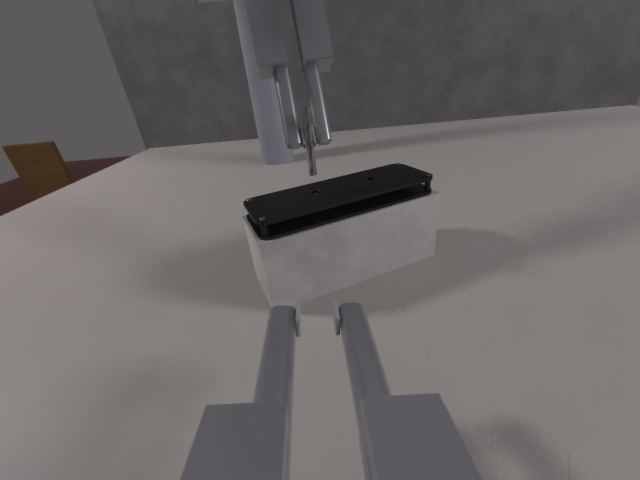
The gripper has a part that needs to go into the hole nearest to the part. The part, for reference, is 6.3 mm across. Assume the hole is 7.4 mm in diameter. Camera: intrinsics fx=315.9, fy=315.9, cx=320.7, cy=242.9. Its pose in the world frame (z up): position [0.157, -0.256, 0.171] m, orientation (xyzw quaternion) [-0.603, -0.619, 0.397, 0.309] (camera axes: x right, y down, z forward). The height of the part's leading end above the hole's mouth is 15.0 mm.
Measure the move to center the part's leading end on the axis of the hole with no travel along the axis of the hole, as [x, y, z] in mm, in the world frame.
[0.3, 0.1, 0.0]
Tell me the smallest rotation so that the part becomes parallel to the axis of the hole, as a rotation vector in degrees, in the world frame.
[0, 0, 0]
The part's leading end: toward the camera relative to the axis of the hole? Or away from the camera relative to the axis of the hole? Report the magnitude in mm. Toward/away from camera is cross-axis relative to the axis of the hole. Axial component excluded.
Unclear from this view: probably between 4.0 mm toward and 7.0 mm away. I'd look again from closer, or from another side.
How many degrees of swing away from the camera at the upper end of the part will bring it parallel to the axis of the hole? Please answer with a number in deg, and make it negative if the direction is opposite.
0
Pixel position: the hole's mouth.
x=315, y=192
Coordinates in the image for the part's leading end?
x=313, y=174
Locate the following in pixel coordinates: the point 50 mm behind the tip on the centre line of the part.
x=305, y=108
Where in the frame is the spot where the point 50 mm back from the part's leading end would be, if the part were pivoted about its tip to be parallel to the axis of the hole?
x=305, y=107
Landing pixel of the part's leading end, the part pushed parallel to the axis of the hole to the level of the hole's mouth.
x=315, y=192
